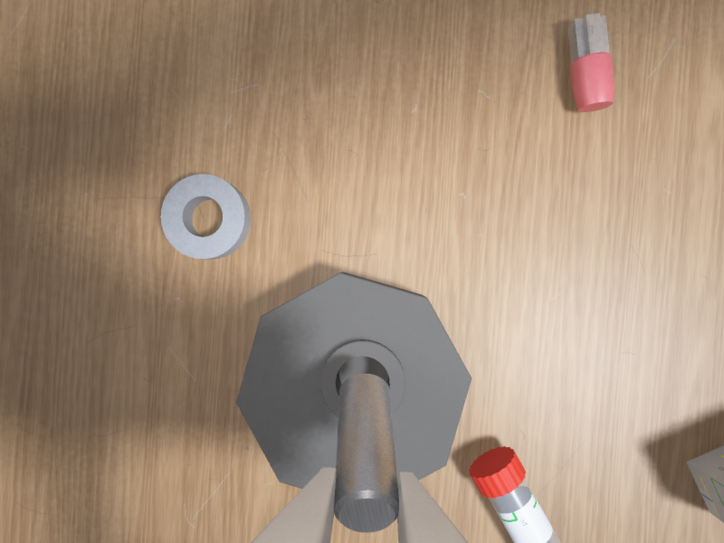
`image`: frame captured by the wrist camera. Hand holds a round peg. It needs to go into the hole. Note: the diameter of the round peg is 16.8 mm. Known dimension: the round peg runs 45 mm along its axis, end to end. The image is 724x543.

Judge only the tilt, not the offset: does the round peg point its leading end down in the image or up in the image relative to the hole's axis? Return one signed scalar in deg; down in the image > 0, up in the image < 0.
-29
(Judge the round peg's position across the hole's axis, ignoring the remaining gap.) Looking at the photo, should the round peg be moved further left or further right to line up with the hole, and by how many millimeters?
Further left, 1 mm
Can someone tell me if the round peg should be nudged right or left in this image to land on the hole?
It should be nudged left.
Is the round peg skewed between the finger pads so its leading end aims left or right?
left
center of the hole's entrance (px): (362, 383)
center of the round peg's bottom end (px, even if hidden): (364, 389)
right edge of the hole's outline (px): (389, 383)
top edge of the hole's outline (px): (362, 356)
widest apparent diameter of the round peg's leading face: 42 px
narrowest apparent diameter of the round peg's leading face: 31 px
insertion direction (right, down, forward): [0.03, -0.01, 1.00]
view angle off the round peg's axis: 44°
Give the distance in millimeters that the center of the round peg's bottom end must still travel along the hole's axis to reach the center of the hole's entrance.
Hard to tell from nearly end-on: about 4 to 23 mm. A look from the side would help.
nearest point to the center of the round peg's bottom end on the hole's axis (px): (361, 391)
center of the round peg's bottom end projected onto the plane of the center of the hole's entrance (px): (365, 382)
